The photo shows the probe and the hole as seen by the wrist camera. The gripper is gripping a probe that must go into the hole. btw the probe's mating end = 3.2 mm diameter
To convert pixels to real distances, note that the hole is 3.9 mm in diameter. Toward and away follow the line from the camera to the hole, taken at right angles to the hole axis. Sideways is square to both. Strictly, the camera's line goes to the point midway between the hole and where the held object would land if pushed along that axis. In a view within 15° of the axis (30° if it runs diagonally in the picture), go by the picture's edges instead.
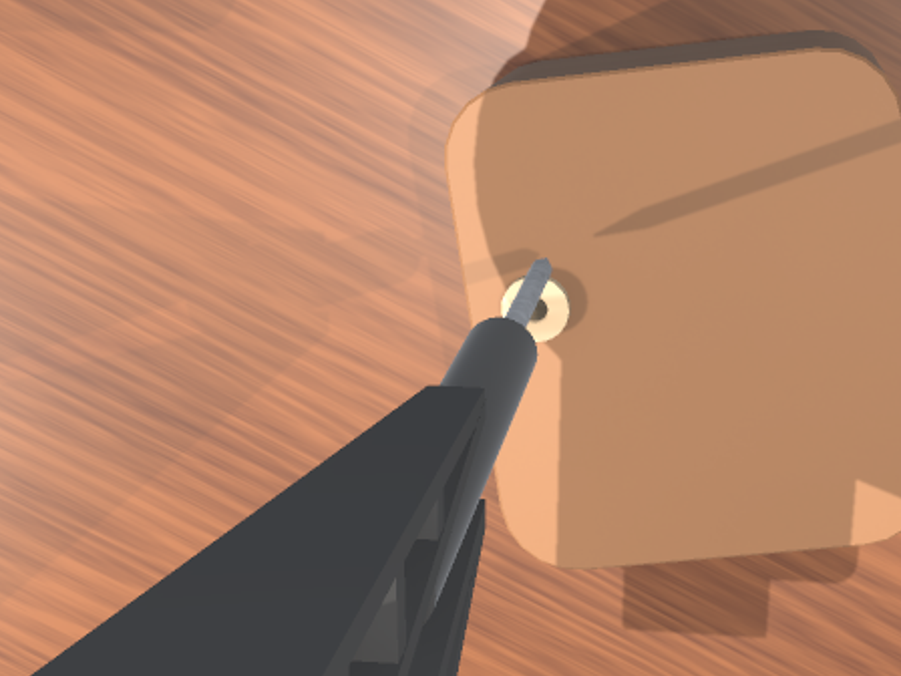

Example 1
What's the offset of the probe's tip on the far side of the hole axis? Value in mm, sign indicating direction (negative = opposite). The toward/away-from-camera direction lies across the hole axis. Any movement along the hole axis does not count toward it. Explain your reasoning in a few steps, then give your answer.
Tip at (546, 259), hole at (535, 309)
Gap along the axis ≈ 2.7 mm
Pushed straight in, it lands at (548, 255)
Its miss has a component of 54.3 px toward the camera
Scale that way ≈ 6.08 px/mm
Offset = 54.3 / 6.08 = 8.9 mm
Answer: -8.9

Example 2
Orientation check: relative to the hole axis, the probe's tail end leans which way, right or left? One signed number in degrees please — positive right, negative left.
2

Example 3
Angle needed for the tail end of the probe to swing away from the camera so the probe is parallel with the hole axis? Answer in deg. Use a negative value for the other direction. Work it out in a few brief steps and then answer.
Tip at (546, 259)
30 mm back along its center line: (512, 327)
If it were straight, that would be at (511, 316)
The difference has a component of 9.4 px away from the camera
At about 7.07 px/mm, that's 9.4 / 7.07 = 1.3 mm
Its tail end leans asin(1.3 / 30) = 2° that way, so its tip points toward the camera
Answer: -2
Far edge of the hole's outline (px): (529, 319)
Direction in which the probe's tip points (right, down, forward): [0.04, -0.29, 0.96]
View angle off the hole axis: 19 deg
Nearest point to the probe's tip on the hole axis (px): (532, 314)
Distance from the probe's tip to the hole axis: 9.3 mm
